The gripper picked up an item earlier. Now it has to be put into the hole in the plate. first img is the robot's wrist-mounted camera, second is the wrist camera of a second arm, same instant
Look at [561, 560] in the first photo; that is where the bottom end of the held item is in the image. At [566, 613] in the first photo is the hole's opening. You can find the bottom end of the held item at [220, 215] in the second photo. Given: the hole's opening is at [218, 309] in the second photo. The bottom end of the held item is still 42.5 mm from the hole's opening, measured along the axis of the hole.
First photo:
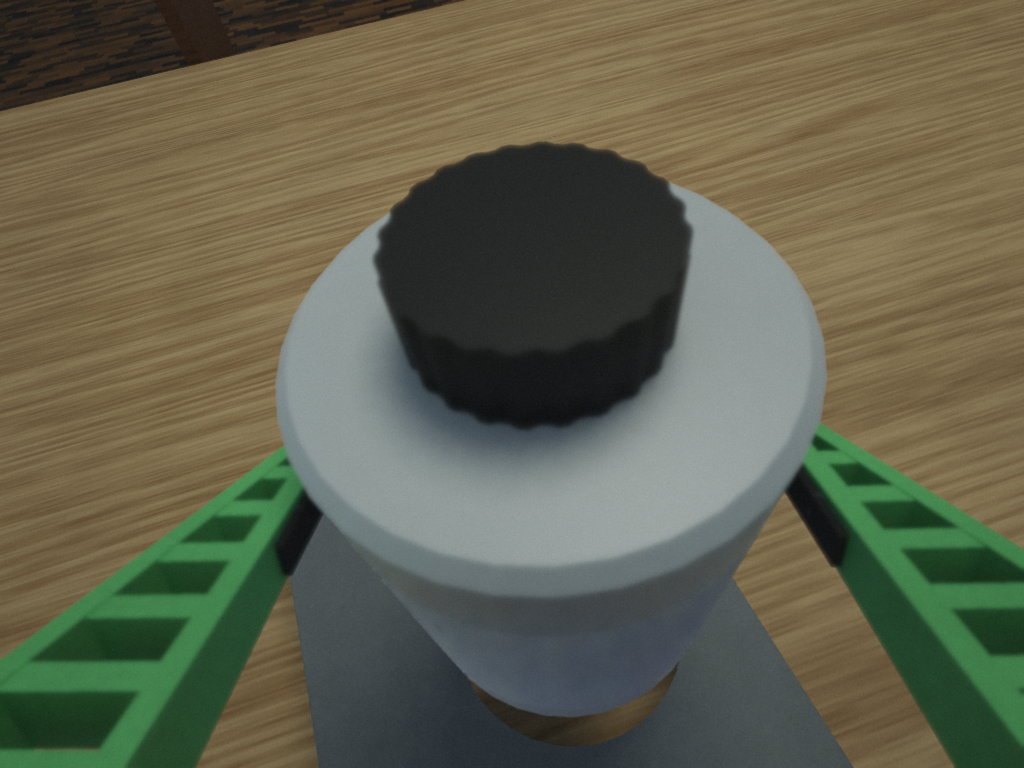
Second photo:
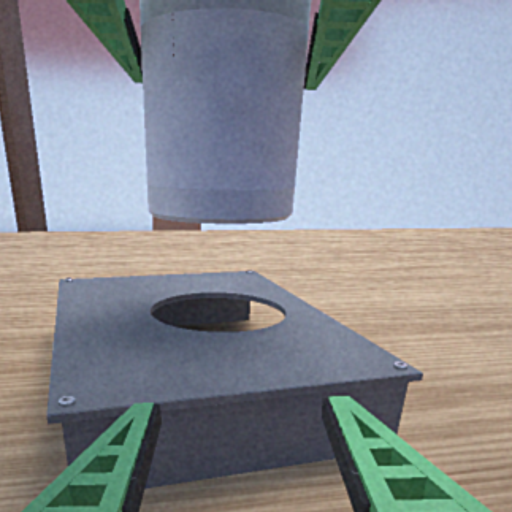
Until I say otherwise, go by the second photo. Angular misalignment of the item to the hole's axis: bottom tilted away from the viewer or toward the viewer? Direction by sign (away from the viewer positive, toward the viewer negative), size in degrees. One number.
0
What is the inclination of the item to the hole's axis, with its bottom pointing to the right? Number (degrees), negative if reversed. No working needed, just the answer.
0
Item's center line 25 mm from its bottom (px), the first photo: [556, 515]
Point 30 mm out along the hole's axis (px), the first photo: [562, 579]
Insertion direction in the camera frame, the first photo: [0.10, 0.60, 0.80]
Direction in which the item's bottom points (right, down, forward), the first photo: [0.10, 0.59, 0.80]
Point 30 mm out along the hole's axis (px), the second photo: [219, 245]
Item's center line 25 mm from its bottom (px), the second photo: [221, 152]
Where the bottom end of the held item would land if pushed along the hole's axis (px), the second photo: [218, 309]
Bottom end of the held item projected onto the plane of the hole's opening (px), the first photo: [566, 612]
